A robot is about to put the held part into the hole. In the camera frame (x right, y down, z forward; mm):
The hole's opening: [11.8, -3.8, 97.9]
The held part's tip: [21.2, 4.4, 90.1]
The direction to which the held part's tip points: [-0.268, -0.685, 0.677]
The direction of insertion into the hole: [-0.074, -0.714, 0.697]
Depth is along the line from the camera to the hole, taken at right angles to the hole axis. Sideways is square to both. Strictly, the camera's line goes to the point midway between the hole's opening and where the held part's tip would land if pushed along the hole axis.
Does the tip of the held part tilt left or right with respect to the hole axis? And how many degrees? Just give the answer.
Left, 11 degrees
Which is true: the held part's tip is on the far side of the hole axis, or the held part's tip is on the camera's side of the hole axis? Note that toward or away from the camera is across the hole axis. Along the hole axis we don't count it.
Far side
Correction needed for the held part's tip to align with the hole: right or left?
Left
